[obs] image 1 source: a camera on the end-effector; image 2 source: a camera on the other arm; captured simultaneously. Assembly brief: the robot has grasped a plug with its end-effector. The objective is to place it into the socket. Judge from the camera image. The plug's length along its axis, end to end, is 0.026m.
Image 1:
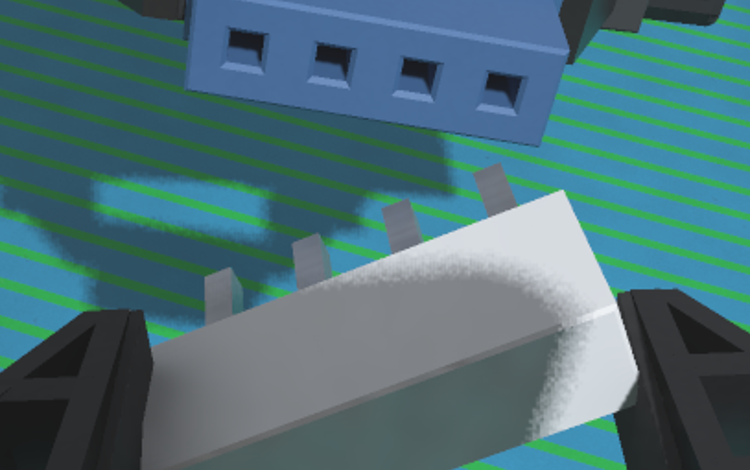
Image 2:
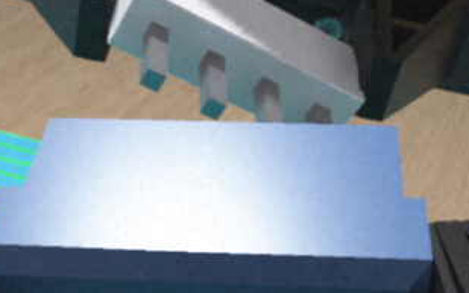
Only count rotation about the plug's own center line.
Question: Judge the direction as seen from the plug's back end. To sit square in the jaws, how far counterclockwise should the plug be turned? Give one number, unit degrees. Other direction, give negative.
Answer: -19
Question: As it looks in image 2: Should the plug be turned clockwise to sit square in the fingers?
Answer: no
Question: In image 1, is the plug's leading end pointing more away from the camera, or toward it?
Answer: away
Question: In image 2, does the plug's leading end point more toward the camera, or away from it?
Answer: toward
